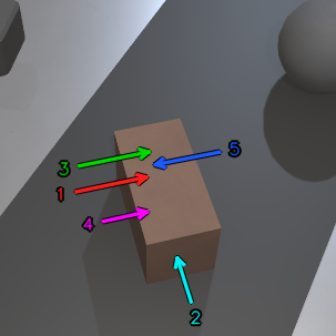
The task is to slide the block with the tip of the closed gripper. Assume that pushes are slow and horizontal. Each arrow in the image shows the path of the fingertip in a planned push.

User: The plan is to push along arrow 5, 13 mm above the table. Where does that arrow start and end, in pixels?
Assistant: From (219, 152) to (155, 164)

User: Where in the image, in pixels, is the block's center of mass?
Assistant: (163, 199)

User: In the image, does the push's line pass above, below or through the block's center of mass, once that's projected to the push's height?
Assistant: Above it

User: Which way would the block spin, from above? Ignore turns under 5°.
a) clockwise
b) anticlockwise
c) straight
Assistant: b
